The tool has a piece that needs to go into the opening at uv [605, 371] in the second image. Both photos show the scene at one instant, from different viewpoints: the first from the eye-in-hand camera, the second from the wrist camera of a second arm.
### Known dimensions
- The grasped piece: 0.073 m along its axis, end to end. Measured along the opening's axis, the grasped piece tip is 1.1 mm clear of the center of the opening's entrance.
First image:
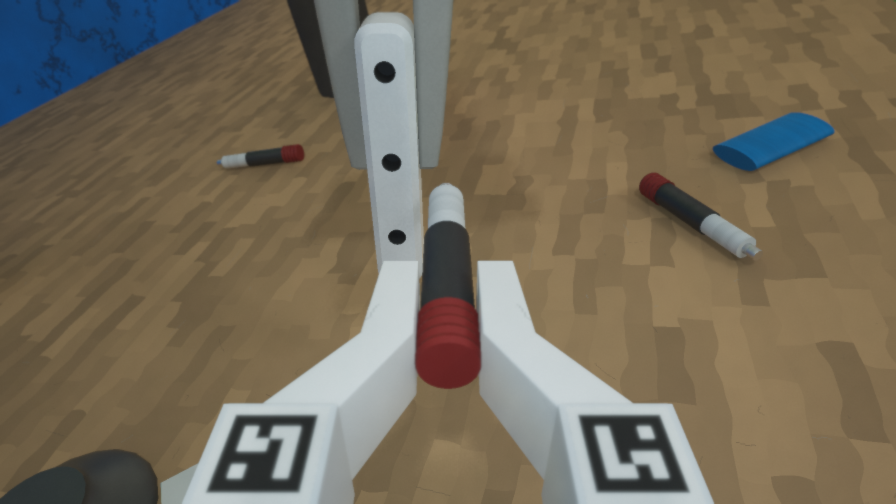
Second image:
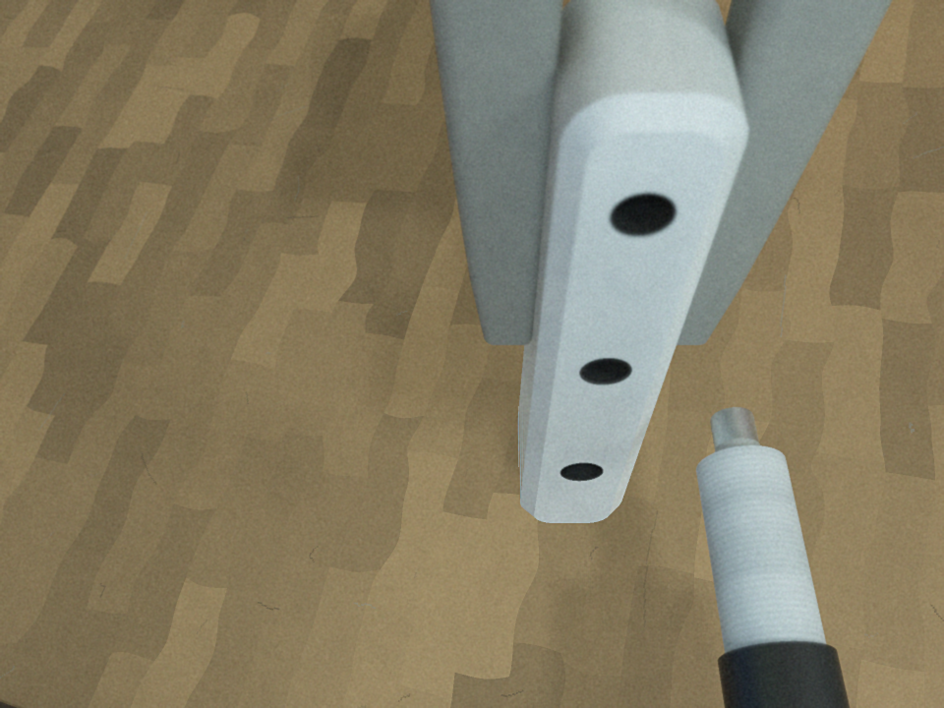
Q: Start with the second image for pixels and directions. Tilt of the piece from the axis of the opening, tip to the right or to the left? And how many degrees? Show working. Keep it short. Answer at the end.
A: Tip at (731, 417)
30 mm back along its center line: (779, 674)
If it were straight, that would be at (776, 675)
The difference has a component of 3.0 px to the right
At about 10.18 px/mm, that's 3.0 / 10.18 = 0.3 mm
Its rear end leans asin(0.3 / 30) = 1° that way, so its tip points to the left
So: 1 deg left
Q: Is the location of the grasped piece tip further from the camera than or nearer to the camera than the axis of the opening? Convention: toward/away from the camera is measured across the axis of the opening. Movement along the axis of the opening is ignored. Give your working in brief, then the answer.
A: The second image: tip at (731, 417), opening at (605, 371)
The first image: tip at (446, 190), opening at (391, 162)
Let g be the gap along the axis, d the offset away from the second image's camera, and s the offset to the right in the second image
s ≈ 13.5 mm
In the second image it looks 6.8 mm out along the axis: 0.86 g + 0.51 d - 0.04 s = 6.8
In the first image it looks 4.6 mm out along the axis: 0.44 g + 0.79 d - 0.42 s = 4.6
Solving: g = 1.2 mm, d = 12.3 mm
So: further
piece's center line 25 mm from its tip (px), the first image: (446, 233)
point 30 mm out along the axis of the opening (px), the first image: (381, 214)
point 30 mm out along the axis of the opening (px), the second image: (630, 641)
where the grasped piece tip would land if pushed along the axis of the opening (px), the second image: (730, 409)
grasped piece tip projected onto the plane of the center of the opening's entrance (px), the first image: (446, 188)
